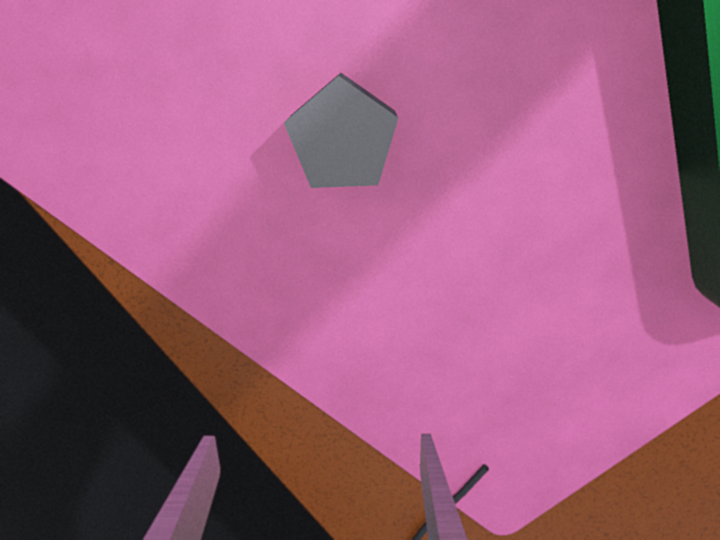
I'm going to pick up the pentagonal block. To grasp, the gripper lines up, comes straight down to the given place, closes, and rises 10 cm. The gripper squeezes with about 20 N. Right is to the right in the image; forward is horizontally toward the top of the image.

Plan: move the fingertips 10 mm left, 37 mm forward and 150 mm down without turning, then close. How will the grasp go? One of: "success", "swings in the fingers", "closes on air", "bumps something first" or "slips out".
bumps something first
